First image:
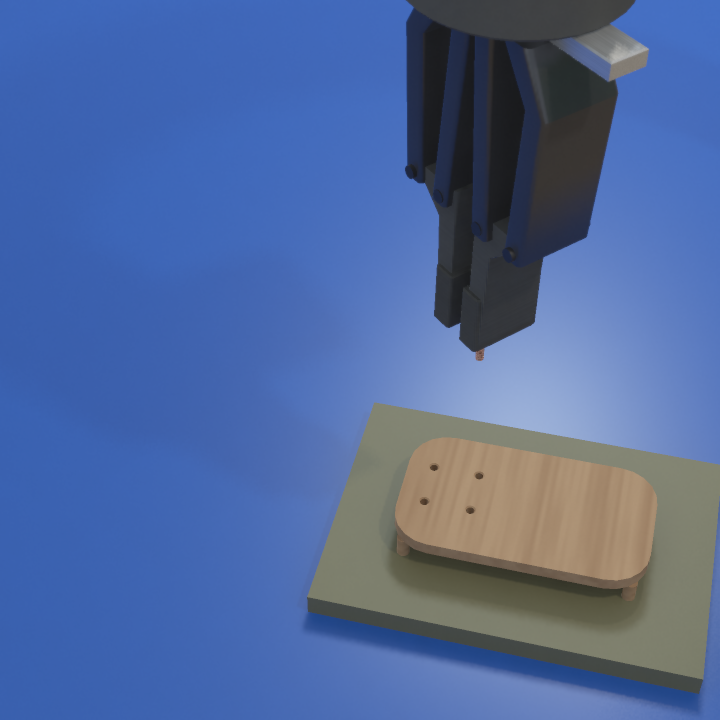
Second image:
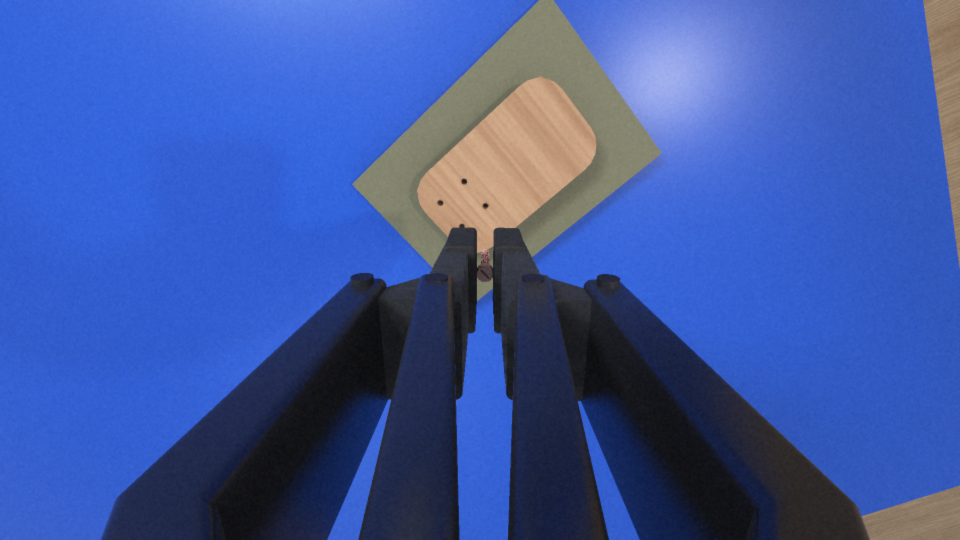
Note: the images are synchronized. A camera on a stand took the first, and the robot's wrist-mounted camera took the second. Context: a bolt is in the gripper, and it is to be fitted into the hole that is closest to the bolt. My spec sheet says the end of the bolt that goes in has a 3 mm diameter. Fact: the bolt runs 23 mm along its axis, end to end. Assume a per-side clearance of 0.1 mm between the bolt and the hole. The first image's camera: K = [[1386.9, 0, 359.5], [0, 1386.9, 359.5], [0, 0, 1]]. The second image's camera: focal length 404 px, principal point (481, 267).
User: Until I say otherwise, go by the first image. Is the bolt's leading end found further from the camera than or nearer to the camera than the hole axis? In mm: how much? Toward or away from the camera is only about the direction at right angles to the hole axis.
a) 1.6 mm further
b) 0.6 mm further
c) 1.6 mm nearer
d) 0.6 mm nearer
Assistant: c
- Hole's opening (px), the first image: (470, 509)
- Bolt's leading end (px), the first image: (479, 358)
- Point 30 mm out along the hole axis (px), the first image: (474, 457)
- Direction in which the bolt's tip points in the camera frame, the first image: [0.02, 0.72, 0.70]
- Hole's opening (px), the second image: (485, 206)
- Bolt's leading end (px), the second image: (485, 252)
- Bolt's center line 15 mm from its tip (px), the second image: (485, 266)
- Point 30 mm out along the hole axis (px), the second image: (485, 217)
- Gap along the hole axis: 82.7 mm
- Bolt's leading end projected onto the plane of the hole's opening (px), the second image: (486, 209)
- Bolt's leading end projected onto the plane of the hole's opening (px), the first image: (467, 512)
